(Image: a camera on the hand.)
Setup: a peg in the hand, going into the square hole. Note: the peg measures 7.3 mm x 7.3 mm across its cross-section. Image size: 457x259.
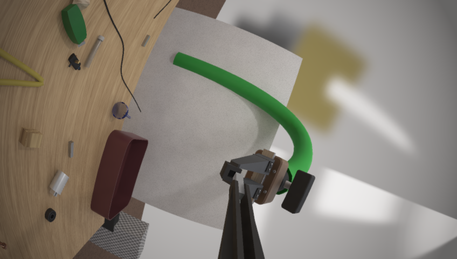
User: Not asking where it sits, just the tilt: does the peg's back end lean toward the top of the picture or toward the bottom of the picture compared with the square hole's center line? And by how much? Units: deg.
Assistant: Unclear from this view: somewhere between 4 deg up and 33 deg down. A closer look or another angle would help.
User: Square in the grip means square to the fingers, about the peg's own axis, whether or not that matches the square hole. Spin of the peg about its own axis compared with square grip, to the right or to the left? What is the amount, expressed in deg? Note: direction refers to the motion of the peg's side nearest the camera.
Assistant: Unclear from this view: probably between 26 deg left and 11 deg right. I'd look again from closer, or from another side.
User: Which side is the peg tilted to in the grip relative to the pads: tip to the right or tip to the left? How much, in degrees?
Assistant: Can't tell exactly from this view: probably between 14 deg left and 19 deg right. A closer look or another angle would help.
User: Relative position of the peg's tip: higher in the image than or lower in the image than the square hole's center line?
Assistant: higher
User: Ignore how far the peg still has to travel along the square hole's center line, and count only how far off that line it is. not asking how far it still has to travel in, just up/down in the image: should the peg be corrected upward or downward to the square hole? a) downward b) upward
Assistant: a
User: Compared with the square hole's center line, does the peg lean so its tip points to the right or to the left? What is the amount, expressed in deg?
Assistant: Unclear from this view: probably between 3 deg left and 33 deg right. A closer look or another angle would help.
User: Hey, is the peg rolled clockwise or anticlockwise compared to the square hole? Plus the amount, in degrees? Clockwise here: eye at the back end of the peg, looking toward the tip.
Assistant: Unclear from this view: somewhere between 9 deg clockwise and 28 deg anticlockwise. A closer look or another angle would help.
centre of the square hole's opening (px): (232, 174)
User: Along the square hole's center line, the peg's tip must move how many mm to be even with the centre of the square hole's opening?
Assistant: Hard to tell at this size: about 13 to 34 mm. A closer look would help.
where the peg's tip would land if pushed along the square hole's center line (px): (233, 170)
